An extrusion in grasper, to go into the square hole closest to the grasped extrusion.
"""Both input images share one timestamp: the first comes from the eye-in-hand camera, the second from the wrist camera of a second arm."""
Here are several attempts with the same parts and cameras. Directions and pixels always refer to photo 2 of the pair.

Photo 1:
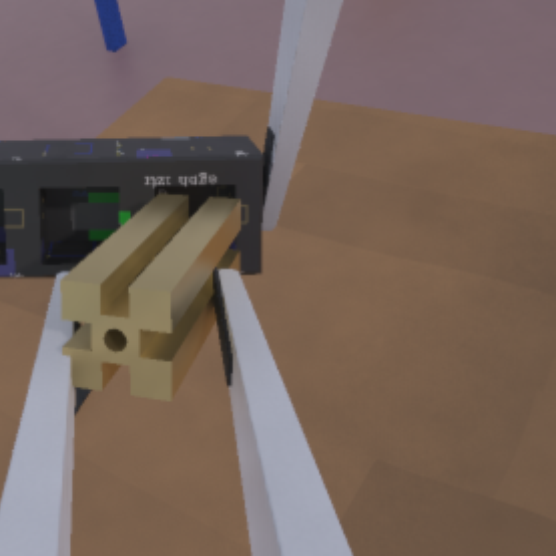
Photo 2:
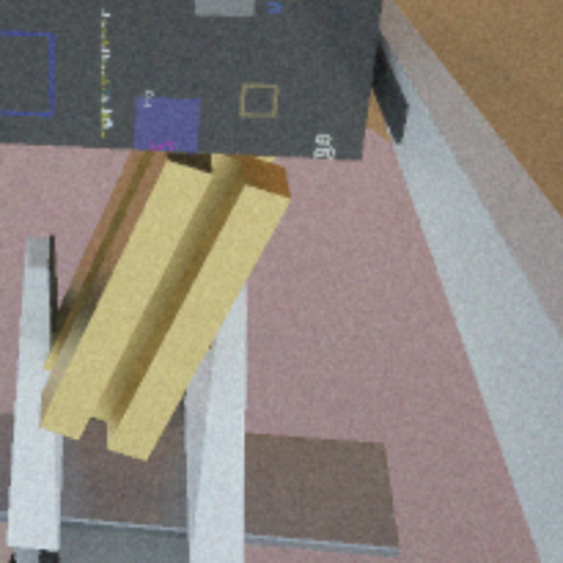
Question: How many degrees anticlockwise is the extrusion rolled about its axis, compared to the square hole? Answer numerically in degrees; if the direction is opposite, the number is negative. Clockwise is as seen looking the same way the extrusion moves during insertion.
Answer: 0
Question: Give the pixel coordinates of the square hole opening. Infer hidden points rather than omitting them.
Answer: (227, 85)

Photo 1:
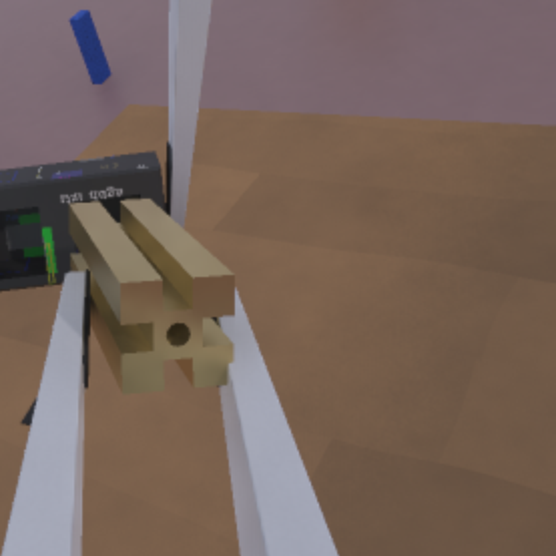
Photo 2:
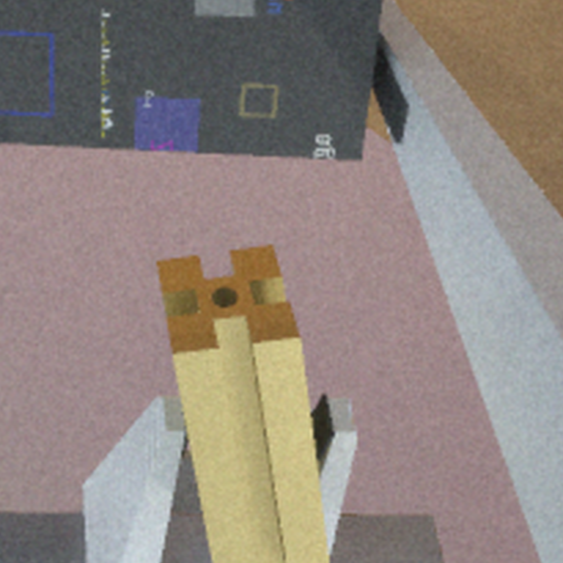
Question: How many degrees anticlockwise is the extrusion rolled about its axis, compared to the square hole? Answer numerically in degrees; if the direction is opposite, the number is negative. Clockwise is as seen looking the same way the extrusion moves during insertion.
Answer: -6
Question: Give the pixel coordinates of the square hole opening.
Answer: (227, 85)

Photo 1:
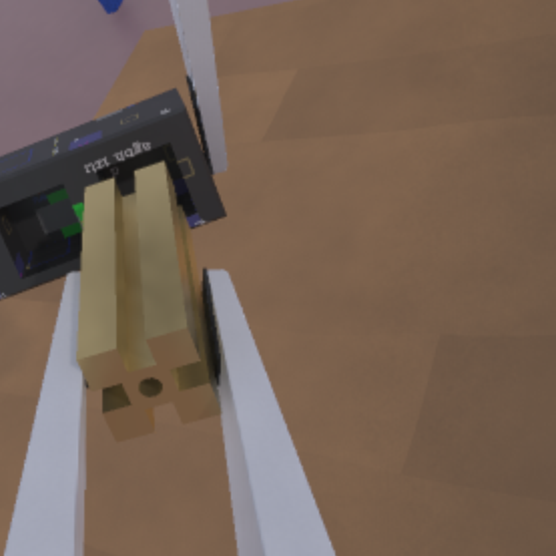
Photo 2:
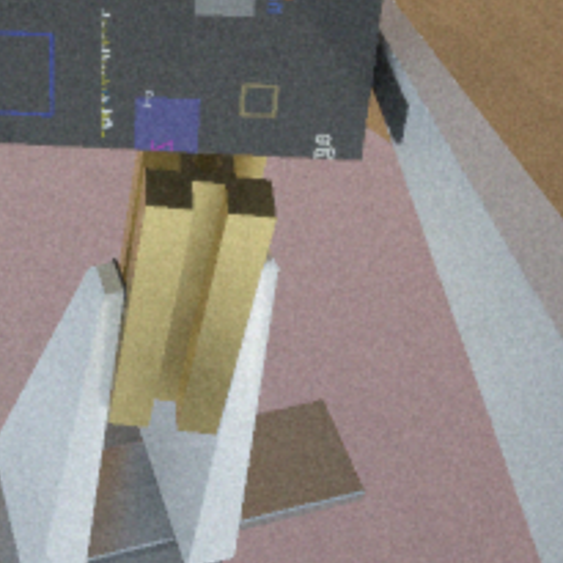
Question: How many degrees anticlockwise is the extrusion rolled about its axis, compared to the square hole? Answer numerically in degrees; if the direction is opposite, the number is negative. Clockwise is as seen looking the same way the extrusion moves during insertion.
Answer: -1
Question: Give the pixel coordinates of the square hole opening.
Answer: (227, 85)
